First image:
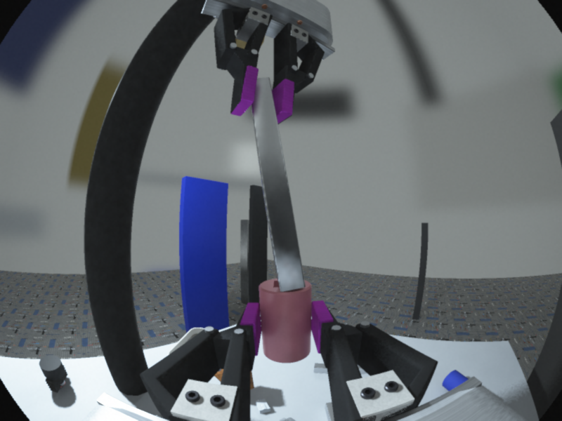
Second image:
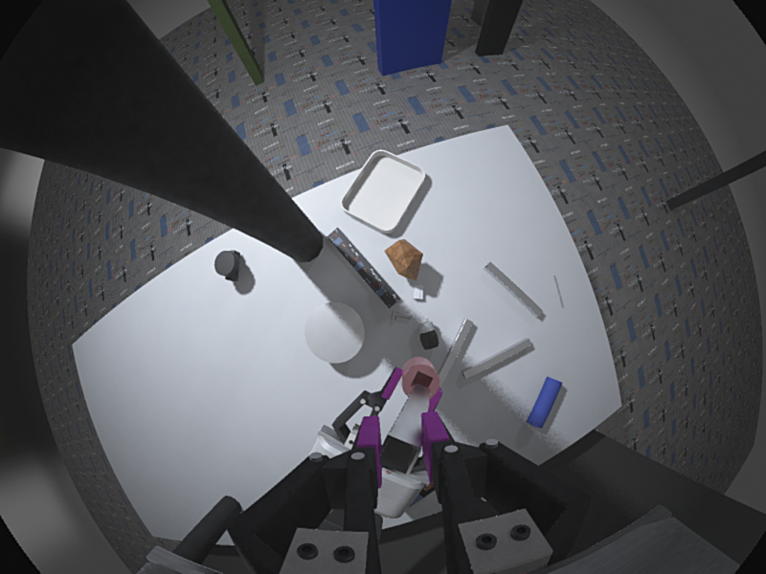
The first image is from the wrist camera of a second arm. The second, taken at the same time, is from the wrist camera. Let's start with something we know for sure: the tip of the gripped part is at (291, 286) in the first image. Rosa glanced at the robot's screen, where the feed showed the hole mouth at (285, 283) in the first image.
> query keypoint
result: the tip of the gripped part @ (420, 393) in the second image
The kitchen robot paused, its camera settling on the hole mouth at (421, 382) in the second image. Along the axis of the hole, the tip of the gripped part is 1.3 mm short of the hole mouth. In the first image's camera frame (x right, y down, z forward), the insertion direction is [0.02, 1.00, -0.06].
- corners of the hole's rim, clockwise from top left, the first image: (273, 280), (296, 280), (298, 286), (273, 287)
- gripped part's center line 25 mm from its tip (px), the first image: (284, 246)
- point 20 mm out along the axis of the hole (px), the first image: (284, 254)
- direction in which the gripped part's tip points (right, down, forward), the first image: [0.16, 0.98, -0.07]
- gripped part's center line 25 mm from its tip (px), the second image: (418, 399)
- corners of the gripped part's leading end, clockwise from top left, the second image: (415, 382), (431, 389), (424, 404), (409, 397)
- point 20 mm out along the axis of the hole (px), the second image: (423, 387)
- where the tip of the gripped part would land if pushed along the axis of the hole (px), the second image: (420, 393)
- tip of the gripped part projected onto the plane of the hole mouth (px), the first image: (291, 288)
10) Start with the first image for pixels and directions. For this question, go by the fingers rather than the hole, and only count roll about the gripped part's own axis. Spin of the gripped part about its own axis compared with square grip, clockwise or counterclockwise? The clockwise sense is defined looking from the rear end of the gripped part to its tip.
clockwise
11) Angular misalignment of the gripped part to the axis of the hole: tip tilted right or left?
right
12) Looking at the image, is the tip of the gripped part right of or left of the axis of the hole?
right
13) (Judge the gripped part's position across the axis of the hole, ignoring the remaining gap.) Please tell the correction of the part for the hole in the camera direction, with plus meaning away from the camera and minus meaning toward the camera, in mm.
+9.7 mm
